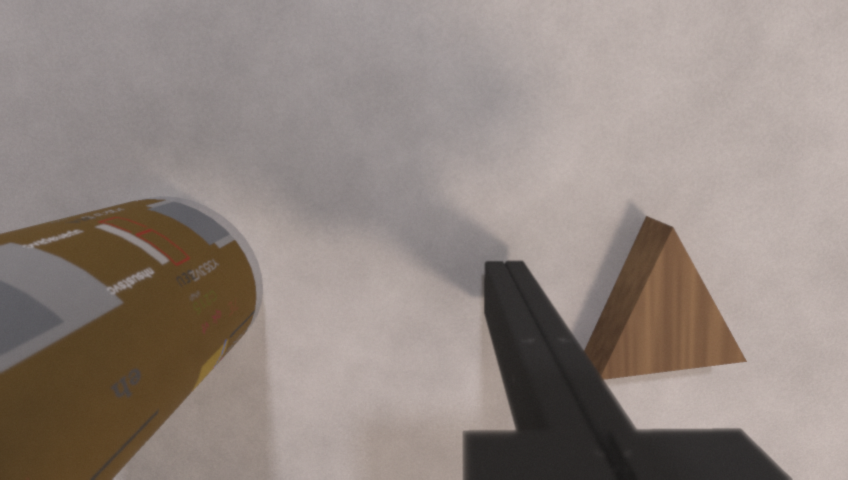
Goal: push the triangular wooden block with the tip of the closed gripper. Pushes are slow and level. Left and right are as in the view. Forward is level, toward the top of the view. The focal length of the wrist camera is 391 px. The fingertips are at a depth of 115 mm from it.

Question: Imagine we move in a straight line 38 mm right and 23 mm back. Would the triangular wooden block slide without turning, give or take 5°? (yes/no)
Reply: no

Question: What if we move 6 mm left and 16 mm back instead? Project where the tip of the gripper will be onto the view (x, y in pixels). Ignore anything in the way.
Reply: (480, 335)

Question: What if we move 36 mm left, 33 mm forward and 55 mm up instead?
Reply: (323, 223)

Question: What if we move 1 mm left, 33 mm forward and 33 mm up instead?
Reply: (535, 192)
